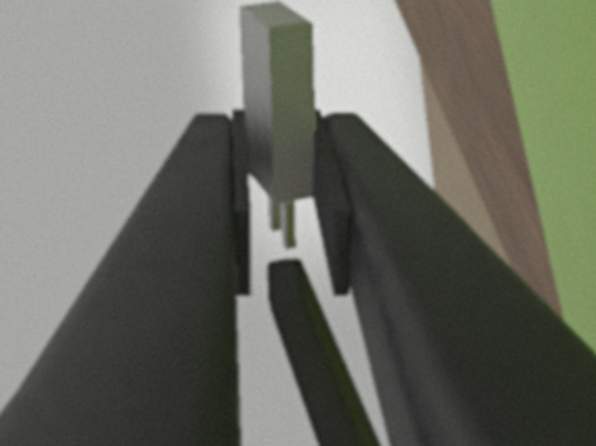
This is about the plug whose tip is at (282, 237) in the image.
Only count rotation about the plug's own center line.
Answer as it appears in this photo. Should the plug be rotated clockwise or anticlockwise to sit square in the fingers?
Clockwise
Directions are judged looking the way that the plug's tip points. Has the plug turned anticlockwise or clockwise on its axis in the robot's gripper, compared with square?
Anticlockwise
